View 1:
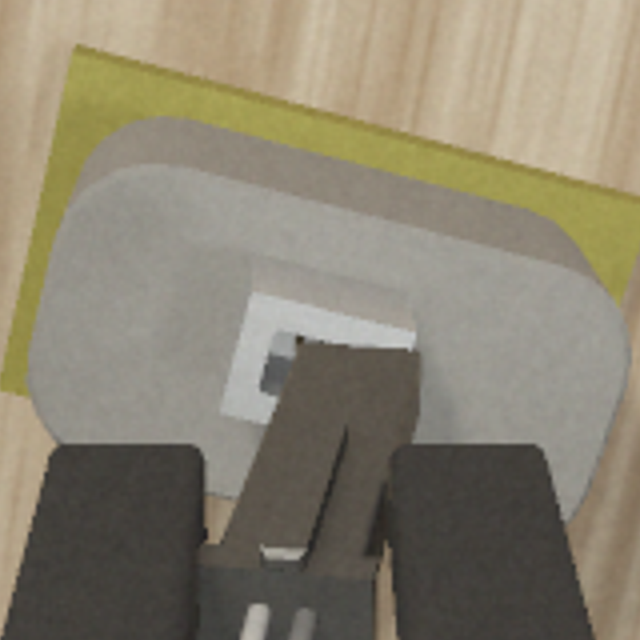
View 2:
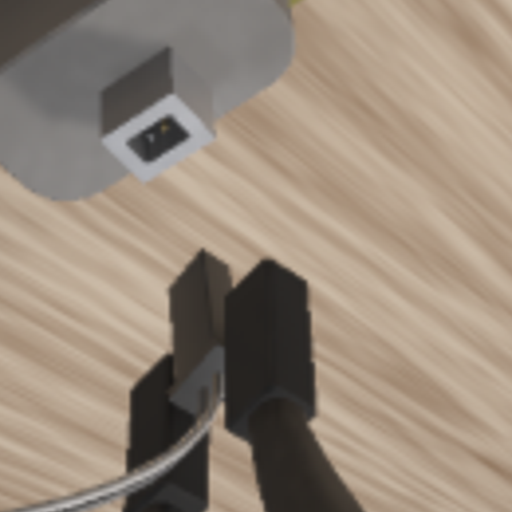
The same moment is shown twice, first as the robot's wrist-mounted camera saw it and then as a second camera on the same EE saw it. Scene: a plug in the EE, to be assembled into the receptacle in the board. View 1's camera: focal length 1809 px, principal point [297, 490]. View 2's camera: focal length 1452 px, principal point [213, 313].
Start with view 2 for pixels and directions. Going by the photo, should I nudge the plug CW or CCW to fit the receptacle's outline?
Nudge it 15° CW.

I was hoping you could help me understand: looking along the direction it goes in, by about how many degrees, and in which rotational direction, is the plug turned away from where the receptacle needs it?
15° counterclockwise

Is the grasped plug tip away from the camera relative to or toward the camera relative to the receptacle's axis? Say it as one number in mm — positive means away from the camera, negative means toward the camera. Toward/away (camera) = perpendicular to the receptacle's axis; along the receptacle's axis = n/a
6.2

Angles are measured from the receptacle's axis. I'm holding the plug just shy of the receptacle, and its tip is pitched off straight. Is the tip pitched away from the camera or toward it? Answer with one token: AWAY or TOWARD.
AWAY

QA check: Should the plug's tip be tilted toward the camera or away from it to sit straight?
The tip should be tilted 15° toward the camera.
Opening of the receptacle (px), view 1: [317, 373]
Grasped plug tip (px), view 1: [360, 378]
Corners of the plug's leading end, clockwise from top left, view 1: [299, 339], [422, 347], [420, 416], [300, 407]
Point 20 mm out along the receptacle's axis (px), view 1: [328, 467]
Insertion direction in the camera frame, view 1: [-0.03, -0.38, 0.92]
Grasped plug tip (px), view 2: [198, 277]
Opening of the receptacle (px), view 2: [158, 139]
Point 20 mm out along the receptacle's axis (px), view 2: [163, 231]
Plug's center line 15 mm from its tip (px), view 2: [205, 333]
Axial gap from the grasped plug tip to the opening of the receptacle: 22.9 mm
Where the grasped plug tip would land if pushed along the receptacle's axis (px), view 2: [190, 171]
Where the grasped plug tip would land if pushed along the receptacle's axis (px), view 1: [342, 282]
